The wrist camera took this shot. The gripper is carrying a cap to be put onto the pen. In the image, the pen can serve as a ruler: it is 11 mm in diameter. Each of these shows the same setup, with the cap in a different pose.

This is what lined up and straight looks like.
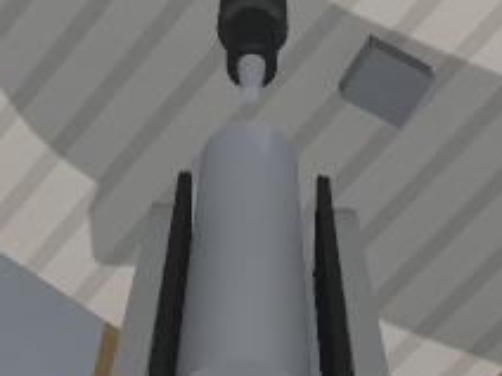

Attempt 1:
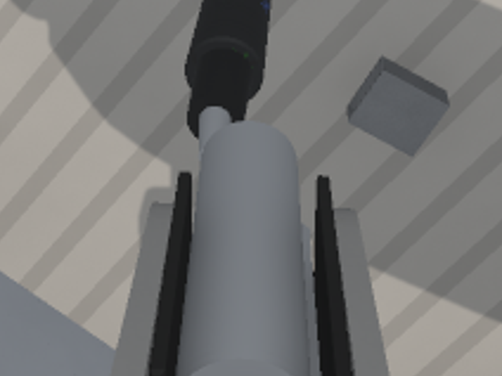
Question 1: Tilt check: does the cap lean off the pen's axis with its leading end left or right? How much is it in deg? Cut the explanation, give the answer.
2.9° left

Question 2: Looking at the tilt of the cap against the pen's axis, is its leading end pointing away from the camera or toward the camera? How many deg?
1.3° away
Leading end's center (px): (249, 162)
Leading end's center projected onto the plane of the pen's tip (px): (249, 160)

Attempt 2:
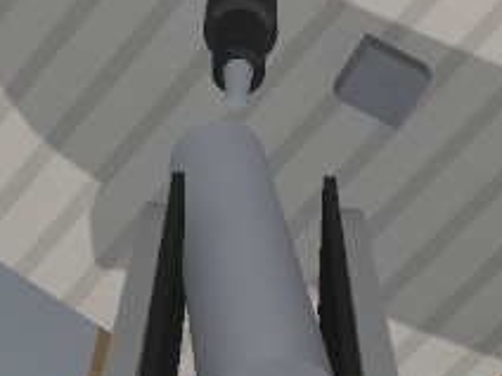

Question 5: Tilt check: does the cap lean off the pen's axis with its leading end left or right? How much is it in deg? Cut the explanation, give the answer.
10.4° left

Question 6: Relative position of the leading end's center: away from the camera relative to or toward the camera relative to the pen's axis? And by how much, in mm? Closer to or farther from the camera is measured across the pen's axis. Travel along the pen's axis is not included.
2.9 mm away
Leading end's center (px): (217, 161)
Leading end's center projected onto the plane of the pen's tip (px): (220, 116)

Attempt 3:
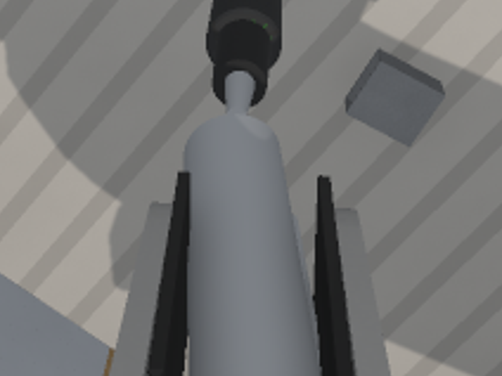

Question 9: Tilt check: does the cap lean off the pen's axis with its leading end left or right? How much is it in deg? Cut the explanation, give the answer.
7.6° left

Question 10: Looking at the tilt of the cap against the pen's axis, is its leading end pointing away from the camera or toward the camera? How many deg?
5.1° toward

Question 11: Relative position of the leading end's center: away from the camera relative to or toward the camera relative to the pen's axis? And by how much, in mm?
1.5 mm away
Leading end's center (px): (232, 153)
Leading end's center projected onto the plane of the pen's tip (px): (234, 123)

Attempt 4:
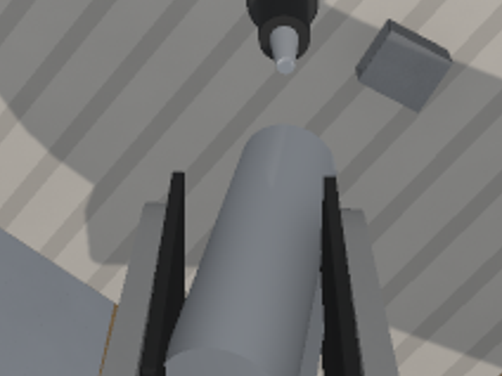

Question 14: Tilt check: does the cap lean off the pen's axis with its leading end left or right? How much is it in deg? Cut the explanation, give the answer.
10.9° right

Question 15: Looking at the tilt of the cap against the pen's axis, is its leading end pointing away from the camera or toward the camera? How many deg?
2.0° away

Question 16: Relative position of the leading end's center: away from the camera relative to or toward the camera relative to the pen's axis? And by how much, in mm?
6.1 mm away
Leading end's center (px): (288, 166)
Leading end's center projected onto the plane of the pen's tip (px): (285, 95)

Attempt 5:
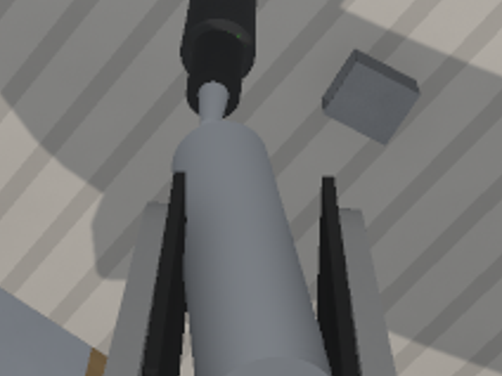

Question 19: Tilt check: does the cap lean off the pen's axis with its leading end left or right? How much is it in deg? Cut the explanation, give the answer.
9.6° left

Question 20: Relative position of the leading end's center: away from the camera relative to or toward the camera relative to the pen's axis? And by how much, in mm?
0.3 mm toward
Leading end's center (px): (219, 162)
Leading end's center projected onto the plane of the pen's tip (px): (222, 126)
